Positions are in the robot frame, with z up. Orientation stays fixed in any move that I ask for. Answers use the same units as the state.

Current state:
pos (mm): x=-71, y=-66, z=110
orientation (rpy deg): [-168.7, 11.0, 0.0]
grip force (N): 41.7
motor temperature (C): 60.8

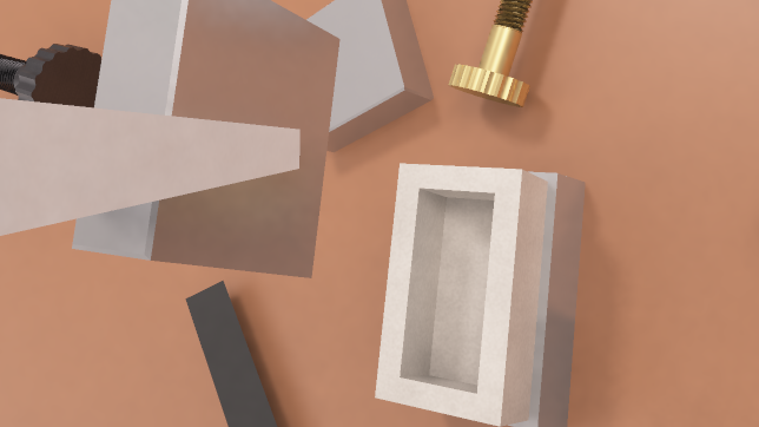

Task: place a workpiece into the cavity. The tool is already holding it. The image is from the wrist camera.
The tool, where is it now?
x=-71, y=-66, z=110
